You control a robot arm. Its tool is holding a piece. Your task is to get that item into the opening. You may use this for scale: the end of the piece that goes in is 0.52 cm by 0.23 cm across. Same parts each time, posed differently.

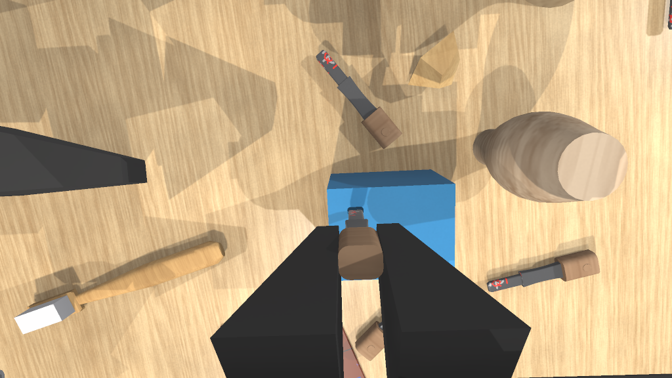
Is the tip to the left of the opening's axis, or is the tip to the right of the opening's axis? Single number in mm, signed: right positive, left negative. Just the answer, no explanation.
0.0

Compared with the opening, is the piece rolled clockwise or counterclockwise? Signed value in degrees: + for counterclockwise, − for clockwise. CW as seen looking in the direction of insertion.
0

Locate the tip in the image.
[355, 212]

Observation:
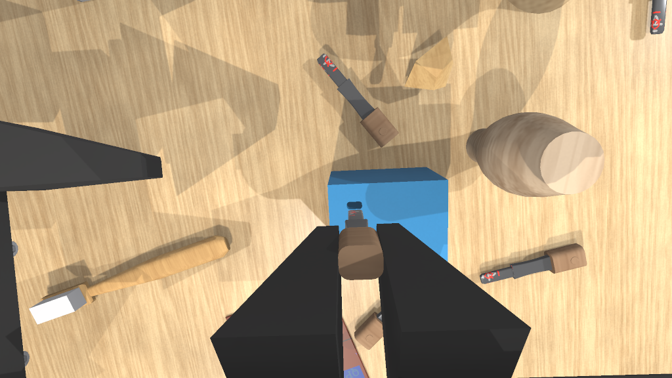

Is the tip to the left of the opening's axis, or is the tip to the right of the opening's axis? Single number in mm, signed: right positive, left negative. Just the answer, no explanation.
0.0

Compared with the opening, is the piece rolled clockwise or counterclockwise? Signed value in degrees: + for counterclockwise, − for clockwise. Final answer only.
0

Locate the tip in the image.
[355, 212]

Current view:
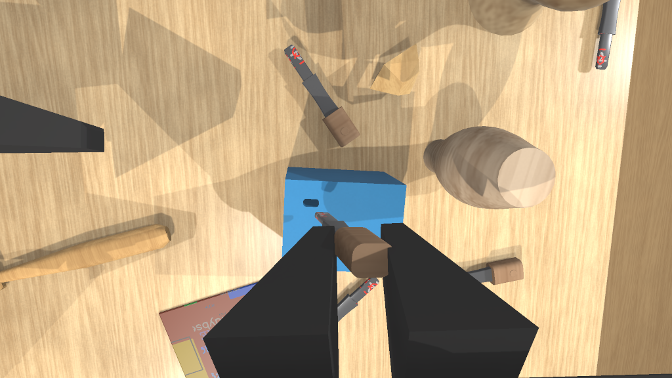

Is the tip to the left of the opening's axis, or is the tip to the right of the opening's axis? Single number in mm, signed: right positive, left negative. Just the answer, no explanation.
3.3

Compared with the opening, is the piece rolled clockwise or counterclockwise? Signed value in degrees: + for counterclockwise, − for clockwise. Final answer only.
-1

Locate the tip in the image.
[321, 214]

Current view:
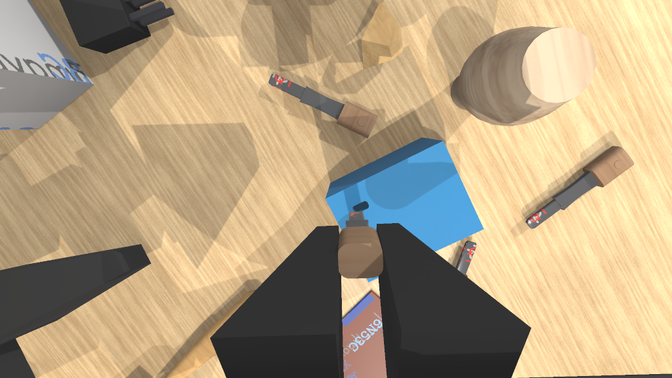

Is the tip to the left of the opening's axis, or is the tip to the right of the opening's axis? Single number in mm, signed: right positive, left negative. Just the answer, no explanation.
-1.7

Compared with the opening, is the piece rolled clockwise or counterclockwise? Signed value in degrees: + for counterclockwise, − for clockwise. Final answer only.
-24

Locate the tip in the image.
[356, 213]
